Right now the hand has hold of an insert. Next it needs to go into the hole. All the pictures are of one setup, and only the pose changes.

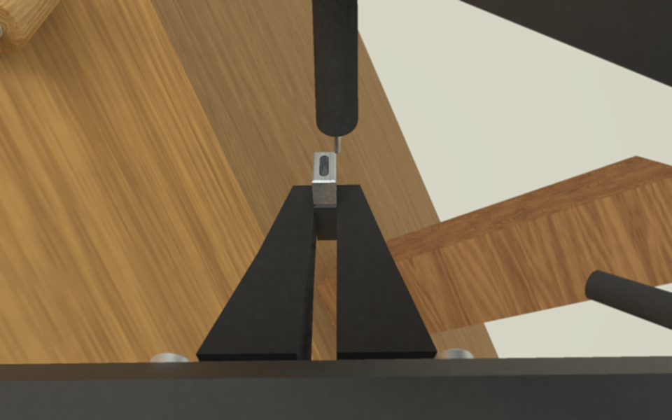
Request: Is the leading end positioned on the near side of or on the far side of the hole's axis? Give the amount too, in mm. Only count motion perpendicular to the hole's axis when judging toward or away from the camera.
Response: 0.5 mm to the near side

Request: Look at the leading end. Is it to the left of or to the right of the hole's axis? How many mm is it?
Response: 3.3 mm right

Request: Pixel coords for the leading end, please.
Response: (337, 145)

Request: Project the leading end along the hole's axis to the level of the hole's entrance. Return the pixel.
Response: (338, 166)

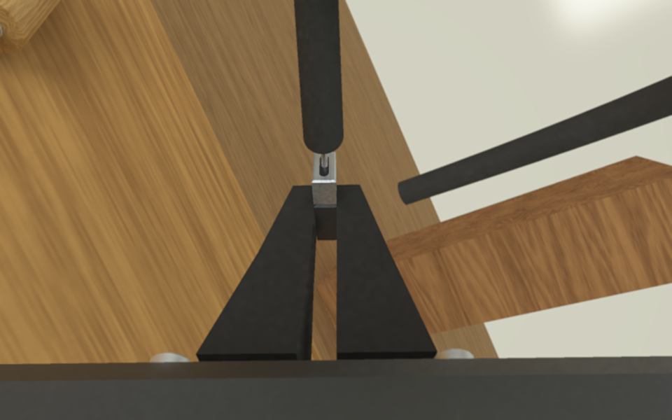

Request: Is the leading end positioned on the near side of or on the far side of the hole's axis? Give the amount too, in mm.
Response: 0.1 mm to the far side

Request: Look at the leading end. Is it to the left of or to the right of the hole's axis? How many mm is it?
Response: 0.2 mm right

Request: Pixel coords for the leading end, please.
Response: (324, 158)

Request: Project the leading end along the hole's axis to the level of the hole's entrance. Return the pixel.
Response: (325, 165)

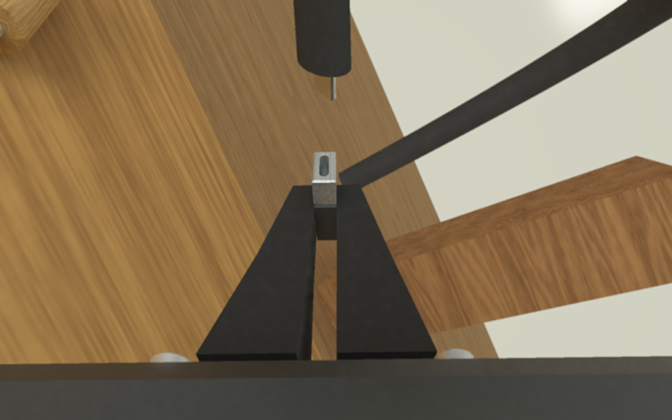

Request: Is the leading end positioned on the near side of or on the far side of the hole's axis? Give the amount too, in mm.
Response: 1.5 mm to the far side

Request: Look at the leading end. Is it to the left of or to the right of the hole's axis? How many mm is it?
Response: 1.0 mm right

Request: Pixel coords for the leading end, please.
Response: (325, 93)

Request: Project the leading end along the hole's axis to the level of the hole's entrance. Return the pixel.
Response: (328, 161)

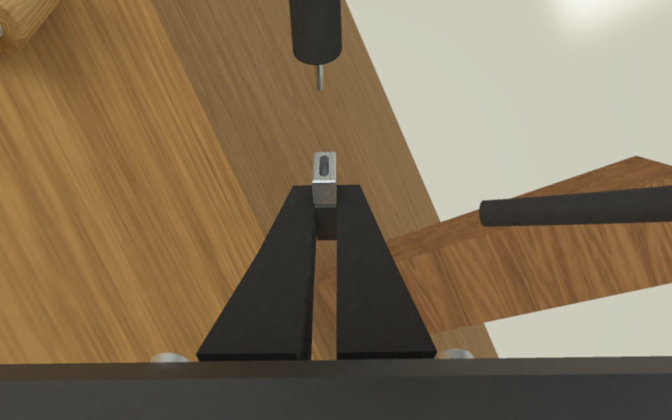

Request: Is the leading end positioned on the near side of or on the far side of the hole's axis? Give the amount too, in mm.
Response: 0.0 mm

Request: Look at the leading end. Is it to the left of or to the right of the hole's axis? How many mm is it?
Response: 0.0 mm

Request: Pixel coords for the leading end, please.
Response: (319, 82)

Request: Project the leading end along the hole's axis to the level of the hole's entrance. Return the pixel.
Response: (324, 165)

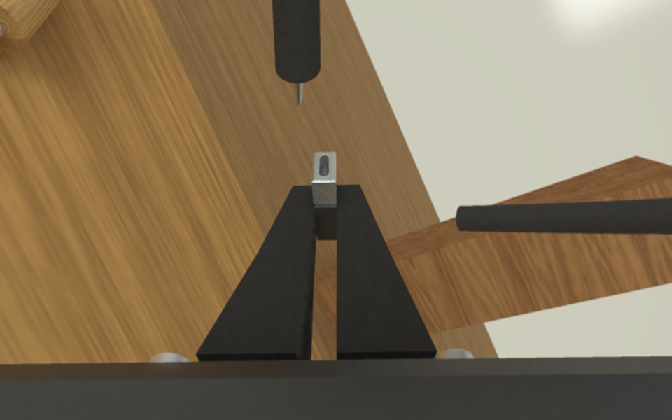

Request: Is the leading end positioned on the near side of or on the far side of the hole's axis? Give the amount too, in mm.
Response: 4.1 mm to the far side

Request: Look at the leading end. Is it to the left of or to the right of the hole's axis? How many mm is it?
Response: 4.4 mm left

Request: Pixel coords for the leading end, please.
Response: (299, 96)

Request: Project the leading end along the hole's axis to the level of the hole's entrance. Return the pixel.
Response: (305, 156)

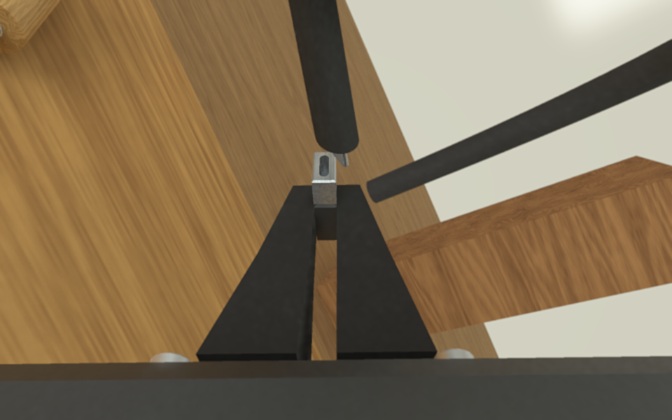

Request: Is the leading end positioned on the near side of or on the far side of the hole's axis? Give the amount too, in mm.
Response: 0.2 mm to the far side

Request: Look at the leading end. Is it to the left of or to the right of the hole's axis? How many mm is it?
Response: 4.0 mm right

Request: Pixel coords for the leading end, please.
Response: (340, 159)

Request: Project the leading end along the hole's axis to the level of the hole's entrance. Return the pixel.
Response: (340, 164)

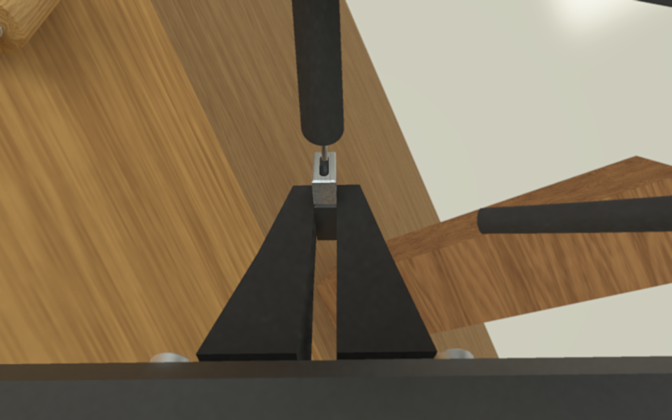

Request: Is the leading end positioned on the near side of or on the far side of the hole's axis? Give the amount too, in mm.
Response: 2.6 mm to the near side

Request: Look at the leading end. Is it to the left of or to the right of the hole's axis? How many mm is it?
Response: 0.1 mm right

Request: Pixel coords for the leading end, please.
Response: (323, 151)

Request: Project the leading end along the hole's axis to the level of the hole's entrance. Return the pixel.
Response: (325, 172)

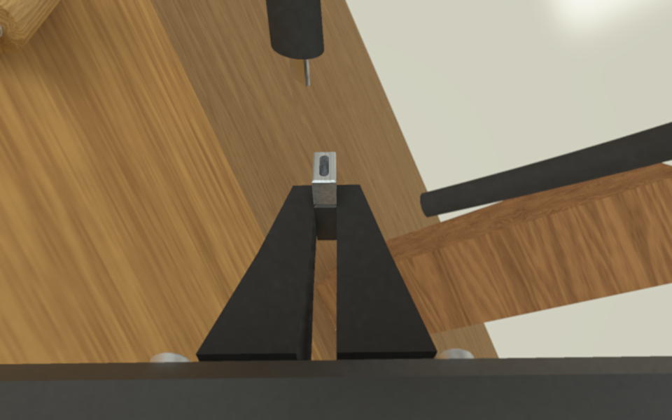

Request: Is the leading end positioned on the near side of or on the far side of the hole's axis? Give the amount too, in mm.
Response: 2.8 mm to the far side

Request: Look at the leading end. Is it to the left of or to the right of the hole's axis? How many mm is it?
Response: 3.8 mm left

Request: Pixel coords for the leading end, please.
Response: (300, 79)

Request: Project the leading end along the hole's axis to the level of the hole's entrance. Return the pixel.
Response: (308, 159)
